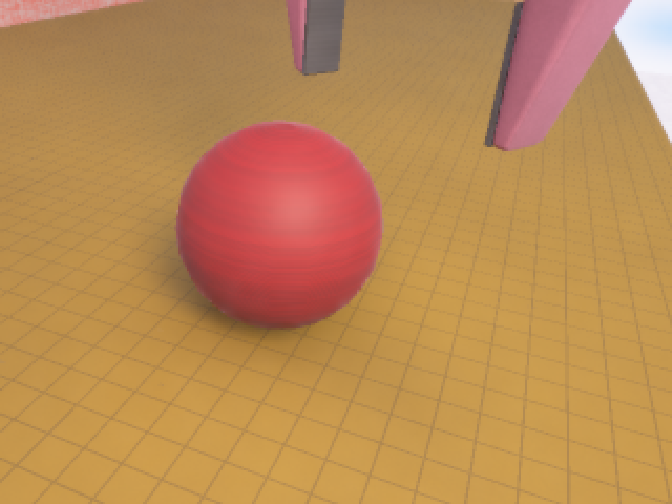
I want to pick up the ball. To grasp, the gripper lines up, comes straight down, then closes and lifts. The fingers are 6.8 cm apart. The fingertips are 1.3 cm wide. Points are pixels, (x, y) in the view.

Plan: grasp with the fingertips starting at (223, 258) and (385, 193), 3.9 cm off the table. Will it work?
Yes
